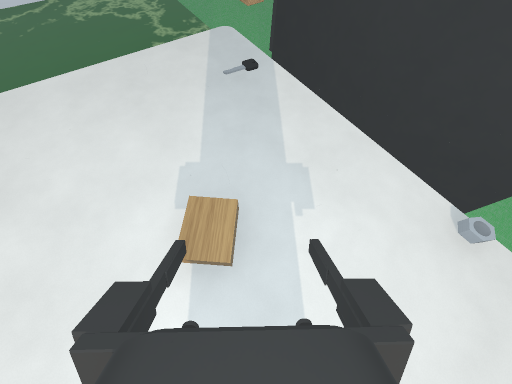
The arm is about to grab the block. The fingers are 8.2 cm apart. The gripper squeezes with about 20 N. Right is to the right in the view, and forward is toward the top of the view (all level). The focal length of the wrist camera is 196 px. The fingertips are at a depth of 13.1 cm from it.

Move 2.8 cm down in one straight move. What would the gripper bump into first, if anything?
The block

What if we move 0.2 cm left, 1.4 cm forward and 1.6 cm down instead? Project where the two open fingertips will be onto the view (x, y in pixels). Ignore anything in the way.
(192, 231) and (298, 231)
